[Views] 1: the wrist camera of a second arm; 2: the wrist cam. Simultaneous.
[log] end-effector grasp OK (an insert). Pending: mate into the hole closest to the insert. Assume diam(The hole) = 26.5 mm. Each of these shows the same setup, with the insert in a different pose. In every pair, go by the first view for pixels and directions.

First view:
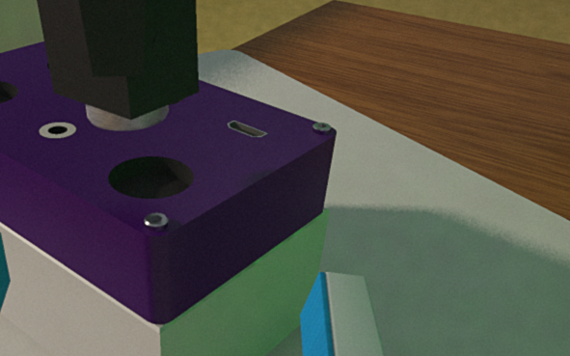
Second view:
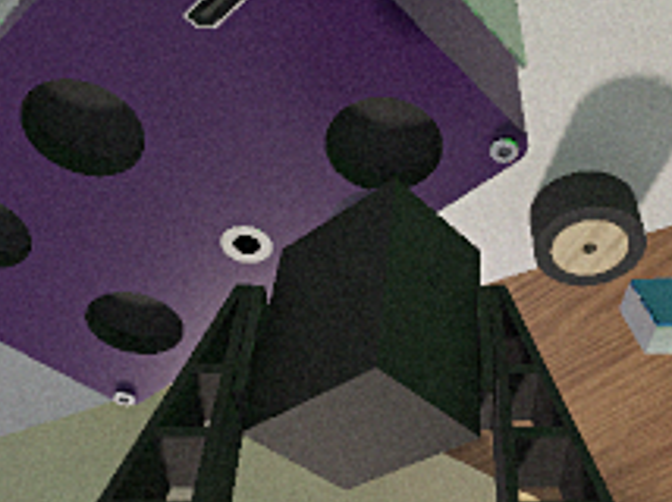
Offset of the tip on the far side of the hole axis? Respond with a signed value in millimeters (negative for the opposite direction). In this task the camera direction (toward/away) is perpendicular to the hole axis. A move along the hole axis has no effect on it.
0
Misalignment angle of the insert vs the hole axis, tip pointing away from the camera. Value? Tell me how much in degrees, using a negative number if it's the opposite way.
-2.6
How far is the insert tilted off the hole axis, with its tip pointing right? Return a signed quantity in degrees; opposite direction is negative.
2.4
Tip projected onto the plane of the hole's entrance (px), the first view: [132, 177]

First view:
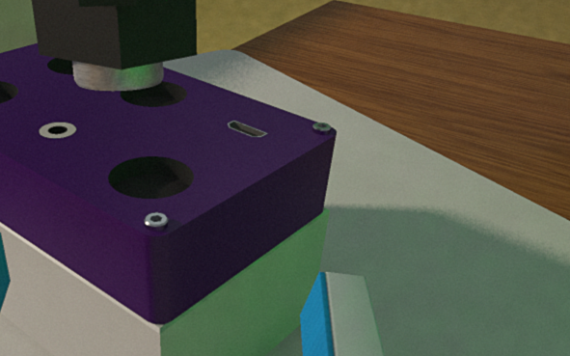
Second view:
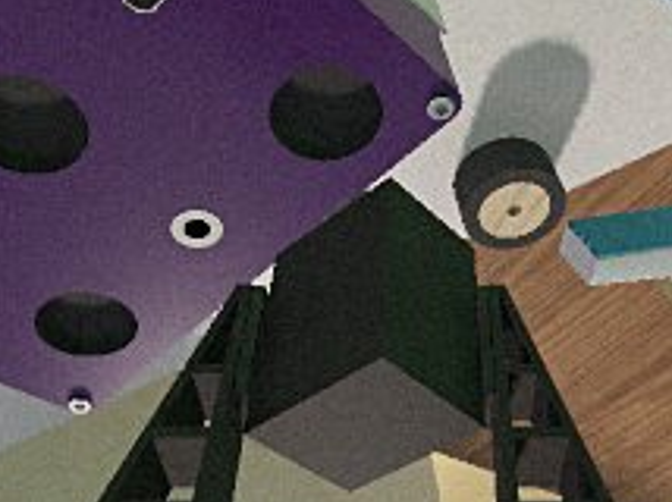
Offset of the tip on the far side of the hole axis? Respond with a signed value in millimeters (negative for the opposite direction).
-7
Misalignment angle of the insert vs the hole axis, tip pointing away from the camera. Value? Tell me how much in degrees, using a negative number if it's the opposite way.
-9.4
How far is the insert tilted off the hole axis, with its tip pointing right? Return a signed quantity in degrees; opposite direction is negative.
0.6
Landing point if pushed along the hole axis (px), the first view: [127, 189]

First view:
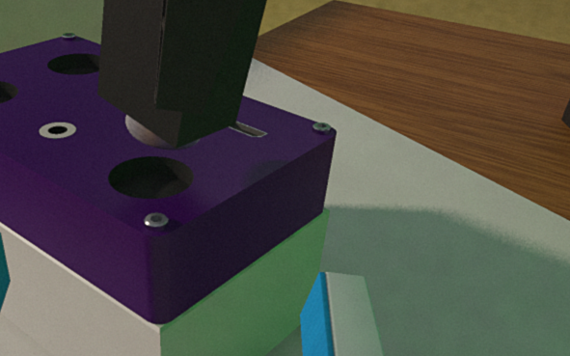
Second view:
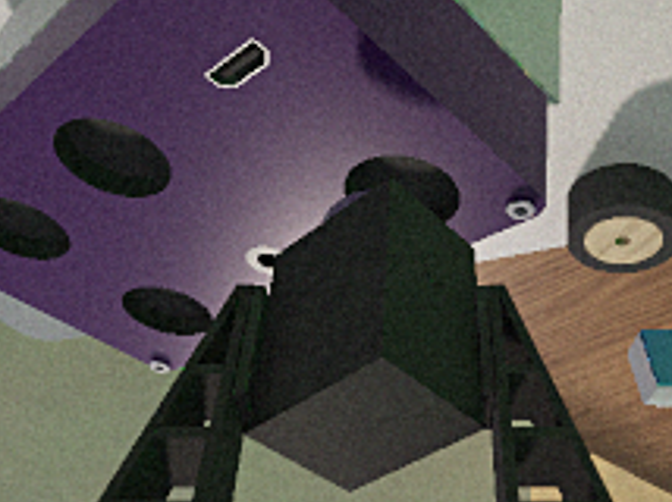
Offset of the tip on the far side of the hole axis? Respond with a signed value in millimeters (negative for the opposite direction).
4
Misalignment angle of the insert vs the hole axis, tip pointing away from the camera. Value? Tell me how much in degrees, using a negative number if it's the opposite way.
5.8
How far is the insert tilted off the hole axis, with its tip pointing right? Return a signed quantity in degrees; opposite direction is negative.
-9.4
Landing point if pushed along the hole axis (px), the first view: [165, 170]

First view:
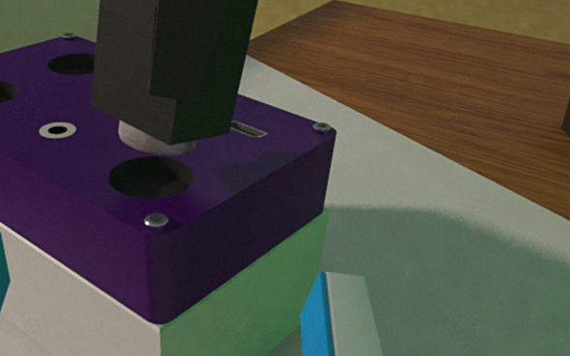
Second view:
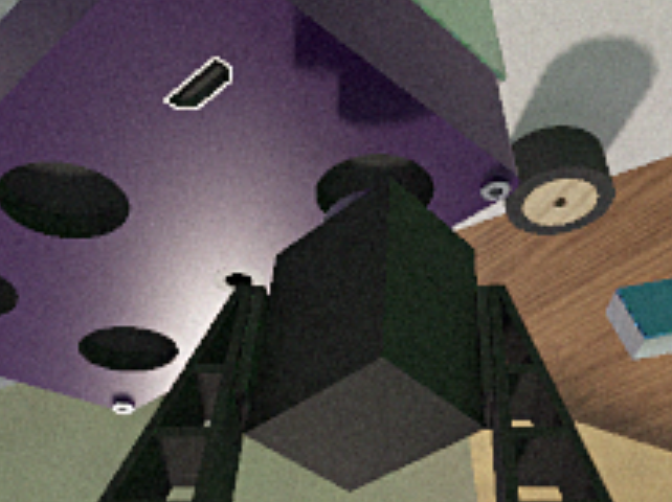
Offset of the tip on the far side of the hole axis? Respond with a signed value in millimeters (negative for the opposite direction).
0
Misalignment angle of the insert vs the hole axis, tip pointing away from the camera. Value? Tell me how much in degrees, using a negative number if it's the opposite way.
-6.2
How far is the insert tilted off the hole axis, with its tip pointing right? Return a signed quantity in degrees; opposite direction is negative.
-10.4
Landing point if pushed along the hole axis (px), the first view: [158, 175]

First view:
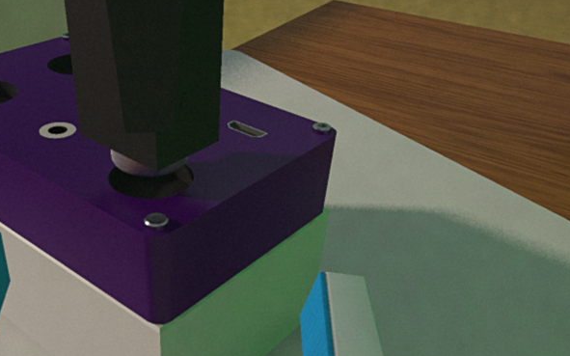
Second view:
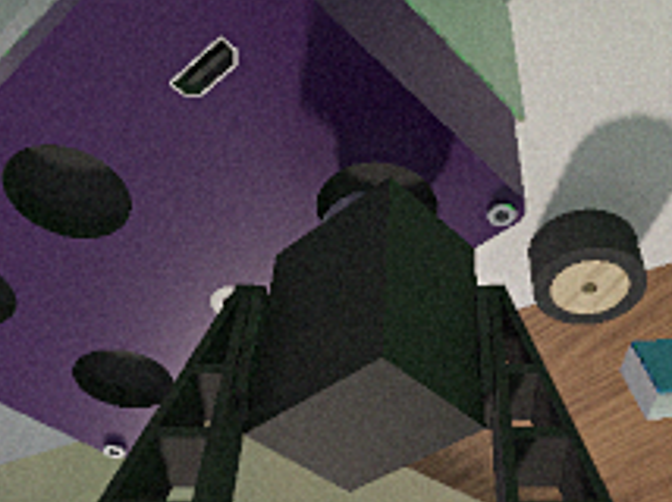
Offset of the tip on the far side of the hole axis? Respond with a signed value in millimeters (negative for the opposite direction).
0
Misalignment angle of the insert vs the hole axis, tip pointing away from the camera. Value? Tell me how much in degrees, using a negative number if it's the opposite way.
0.0
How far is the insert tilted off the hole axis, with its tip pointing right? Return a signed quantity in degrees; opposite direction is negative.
0.0
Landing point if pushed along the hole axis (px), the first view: [151, 176]
